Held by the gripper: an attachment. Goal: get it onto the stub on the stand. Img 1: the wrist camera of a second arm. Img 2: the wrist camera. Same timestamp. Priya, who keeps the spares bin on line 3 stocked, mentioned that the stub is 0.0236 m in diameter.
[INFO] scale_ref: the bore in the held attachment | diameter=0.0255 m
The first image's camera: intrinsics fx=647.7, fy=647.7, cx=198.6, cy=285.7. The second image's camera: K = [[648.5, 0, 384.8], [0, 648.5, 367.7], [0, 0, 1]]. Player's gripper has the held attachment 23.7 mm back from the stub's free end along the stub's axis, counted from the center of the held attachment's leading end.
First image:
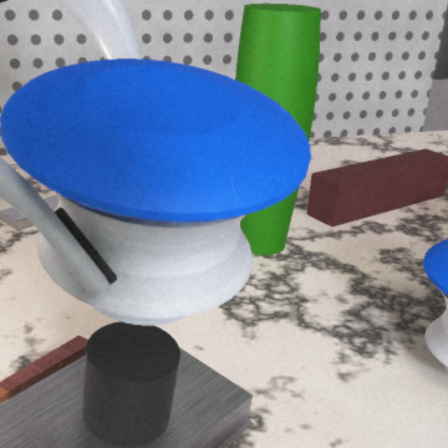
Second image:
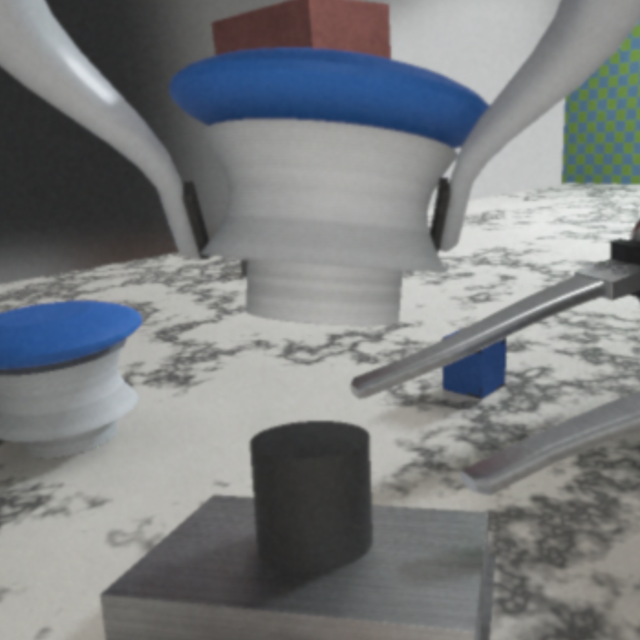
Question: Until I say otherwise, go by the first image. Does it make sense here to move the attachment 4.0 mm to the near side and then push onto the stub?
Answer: Not yet. That move goes the wrong way. Tilt the attachment's tail end 6° to the far side, pivoting on its leading end. Shift the attachment 4.0 mm to the far side. Then slide it straight on.
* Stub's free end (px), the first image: (133, 349)
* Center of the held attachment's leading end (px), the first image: (143, 280)
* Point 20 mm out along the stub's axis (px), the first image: (141, 284)
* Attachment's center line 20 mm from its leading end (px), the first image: (151, 206)
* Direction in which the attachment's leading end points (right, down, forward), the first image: [-0.14, 0.76, 0.64]
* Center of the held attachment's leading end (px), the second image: (323, 316)
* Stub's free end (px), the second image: (310, 437)
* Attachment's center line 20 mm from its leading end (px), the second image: (329, 210)
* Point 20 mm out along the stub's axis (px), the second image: (305, 337)
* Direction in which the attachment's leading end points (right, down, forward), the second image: [-0.07, 0.98, 0.17]
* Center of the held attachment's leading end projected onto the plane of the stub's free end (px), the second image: (328, 434)
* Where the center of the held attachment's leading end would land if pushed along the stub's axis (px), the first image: (133, 360)
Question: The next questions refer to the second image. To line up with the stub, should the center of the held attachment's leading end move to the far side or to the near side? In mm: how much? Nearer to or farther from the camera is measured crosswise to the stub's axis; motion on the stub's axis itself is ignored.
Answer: Near side, 1.7 mm
